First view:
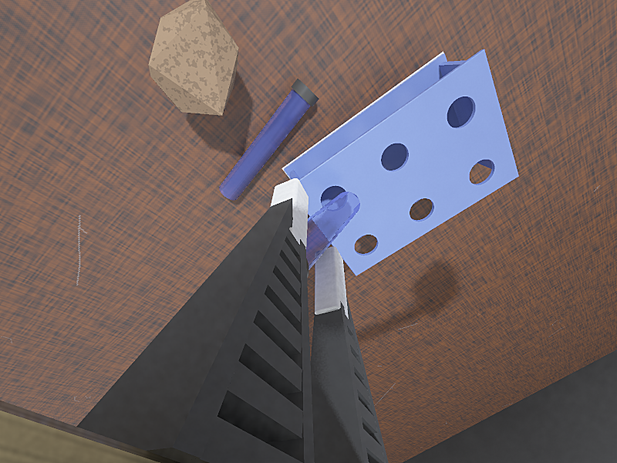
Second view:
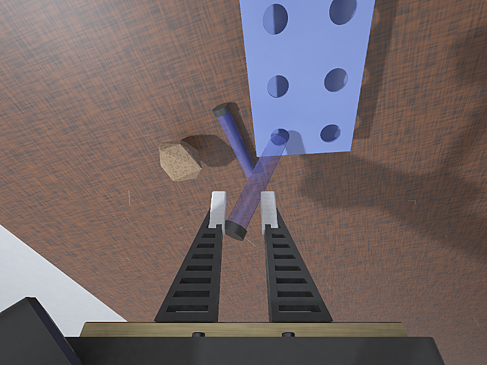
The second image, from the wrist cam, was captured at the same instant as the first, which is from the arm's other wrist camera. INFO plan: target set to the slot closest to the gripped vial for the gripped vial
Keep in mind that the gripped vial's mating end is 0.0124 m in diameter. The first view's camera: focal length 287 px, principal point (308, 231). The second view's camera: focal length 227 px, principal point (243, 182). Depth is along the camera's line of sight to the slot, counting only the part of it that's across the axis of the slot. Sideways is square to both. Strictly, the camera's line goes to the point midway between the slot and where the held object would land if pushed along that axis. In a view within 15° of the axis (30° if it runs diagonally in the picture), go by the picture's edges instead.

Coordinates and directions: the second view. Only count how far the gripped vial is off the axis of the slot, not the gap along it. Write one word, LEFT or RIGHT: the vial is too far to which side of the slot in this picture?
LEFT
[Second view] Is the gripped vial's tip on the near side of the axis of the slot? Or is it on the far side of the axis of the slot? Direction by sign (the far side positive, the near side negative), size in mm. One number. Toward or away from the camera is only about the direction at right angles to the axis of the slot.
-5
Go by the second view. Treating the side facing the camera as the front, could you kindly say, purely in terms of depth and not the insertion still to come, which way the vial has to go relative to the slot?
Toward the back
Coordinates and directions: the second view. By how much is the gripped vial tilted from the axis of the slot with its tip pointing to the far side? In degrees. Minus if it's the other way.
-21.5
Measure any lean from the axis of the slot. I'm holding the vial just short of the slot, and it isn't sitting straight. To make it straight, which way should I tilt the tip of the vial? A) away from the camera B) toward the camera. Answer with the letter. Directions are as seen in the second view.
A
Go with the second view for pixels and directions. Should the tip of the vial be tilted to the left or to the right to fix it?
The tip should be tilted to the left.
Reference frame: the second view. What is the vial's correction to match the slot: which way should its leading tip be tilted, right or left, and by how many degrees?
Left, 22.9 degrees
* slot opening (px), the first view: (334, 198)
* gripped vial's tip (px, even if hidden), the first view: (347, 203)
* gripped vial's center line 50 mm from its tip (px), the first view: (310, 239)
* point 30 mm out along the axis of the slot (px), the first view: (348, 224)
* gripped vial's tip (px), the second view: (278, 140)
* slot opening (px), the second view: (279, 137)
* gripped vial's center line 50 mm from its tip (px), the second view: (249, 198)
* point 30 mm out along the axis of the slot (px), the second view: (281, 156)
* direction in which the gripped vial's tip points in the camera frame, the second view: [0.43, -0.80, 0.42]
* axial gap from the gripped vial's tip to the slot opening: 16 mm
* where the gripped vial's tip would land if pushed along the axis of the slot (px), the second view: (278, 131)
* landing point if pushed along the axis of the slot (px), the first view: (340, 192)
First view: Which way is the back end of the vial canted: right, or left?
It's canted left.
